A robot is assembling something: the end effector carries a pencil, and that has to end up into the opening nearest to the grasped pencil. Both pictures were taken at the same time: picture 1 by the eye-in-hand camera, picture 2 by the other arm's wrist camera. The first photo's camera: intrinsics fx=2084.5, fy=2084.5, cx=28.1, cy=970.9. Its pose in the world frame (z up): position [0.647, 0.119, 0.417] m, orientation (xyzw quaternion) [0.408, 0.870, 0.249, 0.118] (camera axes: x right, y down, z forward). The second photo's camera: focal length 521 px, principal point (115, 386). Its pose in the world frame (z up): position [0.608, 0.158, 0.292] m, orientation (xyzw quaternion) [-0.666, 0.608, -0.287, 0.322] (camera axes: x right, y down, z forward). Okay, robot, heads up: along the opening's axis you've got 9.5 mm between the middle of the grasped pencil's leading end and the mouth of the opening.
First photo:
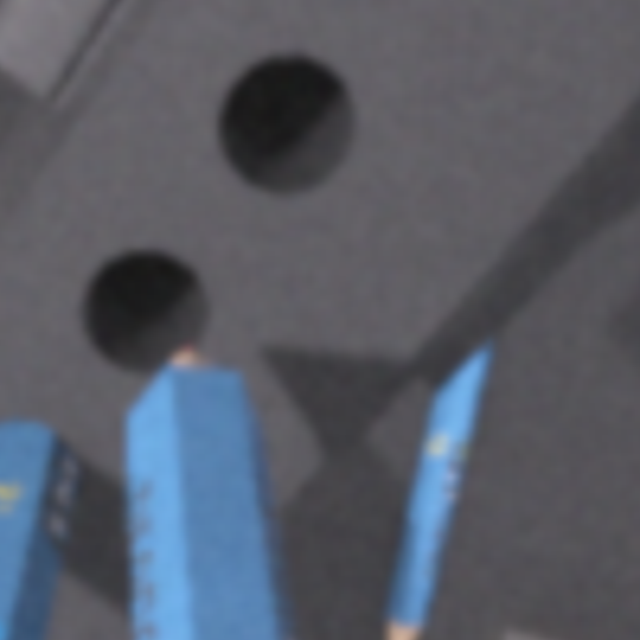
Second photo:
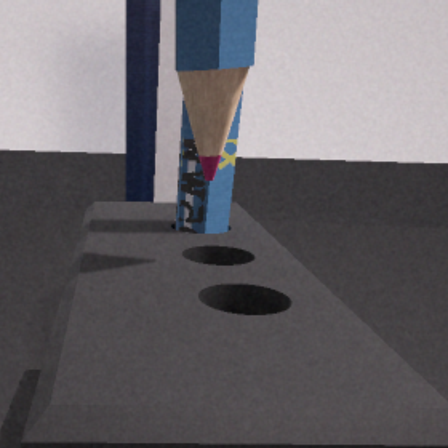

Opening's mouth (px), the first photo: (145, 312)
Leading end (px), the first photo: (188, 355)
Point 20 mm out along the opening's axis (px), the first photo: (125, 430)
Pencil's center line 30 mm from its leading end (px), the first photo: (208, 563)
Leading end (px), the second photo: (209, 180)
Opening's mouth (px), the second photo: (218, 255)
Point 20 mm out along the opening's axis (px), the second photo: (236, 76)
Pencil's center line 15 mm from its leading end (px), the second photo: (214, 23)
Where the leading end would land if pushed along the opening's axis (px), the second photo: (202, 260)
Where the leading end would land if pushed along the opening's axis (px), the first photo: (194, 302)

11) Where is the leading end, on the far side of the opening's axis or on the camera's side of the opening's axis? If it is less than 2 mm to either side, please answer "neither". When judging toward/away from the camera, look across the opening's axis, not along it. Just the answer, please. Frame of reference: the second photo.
Camera's side

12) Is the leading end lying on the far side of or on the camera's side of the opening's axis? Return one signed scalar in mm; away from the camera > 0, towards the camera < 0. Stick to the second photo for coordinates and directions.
-3.1

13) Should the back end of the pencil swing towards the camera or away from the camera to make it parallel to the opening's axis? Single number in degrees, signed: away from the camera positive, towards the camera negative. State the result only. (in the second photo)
4

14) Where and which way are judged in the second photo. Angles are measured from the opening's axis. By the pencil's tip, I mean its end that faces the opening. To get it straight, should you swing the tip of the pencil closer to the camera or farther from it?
closer

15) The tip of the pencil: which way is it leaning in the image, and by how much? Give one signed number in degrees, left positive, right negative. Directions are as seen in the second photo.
-3°

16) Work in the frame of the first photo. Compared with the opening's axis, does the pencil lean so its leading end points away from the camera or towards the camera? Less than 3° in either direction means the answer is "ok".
ok

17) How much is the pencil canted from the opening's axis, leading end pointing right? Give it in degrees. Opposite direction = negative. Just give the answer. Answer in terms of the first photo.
-5

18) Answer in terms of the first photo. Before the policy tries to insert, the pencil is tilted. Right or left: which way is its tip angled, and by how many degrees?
Left, 5 degrees
